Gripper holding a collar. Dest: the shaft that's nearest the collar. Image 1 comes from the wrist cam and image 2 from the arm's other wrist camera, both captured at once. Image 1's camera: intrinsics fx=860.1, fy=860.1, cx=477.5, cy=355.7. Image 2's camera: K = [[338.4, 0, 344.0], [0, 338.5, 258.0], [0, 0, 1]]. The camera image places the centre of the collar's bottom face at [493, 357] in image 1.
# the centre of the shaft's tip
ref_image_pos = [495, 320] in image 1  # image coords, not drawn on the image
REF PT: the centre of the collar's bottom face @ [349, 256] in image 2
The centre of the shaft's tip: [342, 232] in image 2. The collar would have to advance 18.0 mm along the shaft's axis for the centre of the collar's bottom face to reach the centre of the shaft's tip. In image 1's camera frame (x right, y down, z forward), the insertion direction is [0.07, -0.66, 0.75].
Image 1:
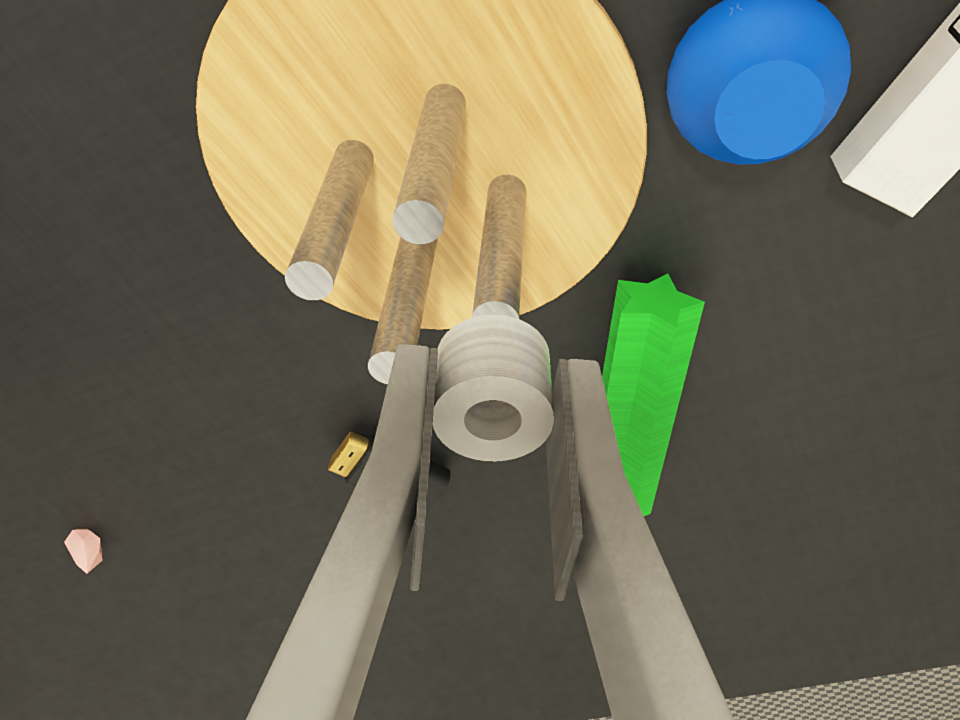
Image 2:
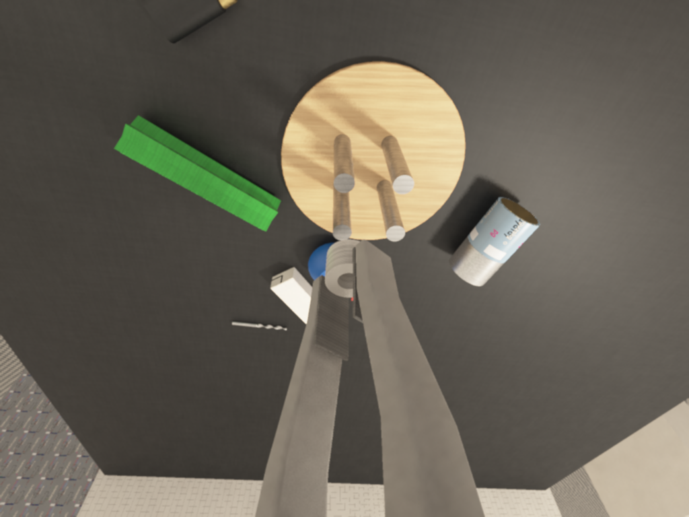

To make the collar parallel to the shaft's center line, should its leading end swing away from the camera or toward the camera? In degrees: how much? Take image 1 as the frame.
0.0°
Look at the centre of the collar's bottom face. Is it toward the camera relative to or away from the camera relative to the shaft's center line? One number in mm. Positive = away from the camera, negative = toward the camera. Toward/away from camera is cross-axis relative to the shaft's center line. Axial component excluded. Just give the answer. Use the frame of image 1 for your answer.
-4
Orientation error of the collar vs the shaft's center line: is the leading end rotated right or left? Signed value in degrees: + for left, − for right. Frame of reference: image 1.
3.3
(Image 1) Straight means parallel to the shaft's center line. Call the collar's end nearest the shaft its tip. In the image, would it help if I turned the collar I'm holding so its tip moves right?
Yes
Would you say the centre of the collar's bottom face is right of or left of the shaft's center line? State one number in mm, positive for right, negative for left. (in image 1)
0
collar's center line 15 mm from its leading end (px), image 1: [492, 408]
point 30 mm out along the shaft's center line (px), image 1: [486, 413]
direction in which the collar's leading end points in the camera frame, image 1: [0.01, -0.67, 0.75]
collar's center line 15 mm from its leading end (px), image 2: [348, 276]
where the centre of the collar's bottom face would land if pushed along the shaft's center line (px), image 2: [348, 236]
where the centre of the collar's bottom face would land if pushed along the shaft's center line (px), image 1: [497, 304]
